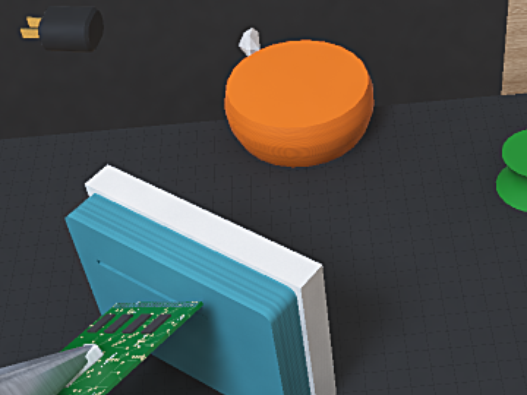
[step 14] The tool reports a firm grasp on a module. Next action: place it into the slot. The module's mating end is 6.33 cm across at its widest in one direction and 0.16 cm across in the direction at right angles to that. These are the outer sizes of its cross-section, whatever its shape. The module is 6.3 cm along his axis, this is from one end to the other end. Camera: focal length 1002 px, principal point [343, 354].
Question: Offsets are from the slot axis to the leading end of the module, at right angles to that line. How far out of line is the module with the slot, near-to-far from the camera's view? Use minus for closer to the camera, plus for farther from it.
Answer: -8.3 mm
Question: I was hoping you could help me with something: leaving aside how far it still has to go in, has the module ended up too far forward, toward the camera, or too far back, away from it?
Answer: forward
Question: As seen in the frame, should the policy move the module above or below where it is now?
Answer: Above
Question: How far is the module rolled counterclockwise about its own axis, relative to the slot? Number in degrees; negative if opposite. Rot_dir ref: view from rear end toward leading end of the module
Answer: 30
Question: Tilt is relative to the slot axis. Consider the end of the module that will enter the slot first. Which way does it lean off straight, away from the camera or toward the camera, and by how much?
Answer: Away from the camera, 3°
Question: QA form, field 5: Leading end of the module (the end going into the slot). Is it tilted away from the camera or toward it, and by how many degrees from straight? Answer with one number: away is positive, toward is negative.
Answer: 3°
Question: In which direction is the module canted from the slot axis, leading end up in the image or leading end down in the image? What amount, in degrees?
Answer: Down, 3 degrees
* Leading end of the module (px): [158, 303]
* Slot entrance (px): [151, 289]
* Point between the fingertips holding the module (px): [99, 356]
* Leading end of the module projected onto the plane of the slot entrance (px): [167, 294]
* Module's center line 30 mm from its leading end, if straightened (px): [111, 349]
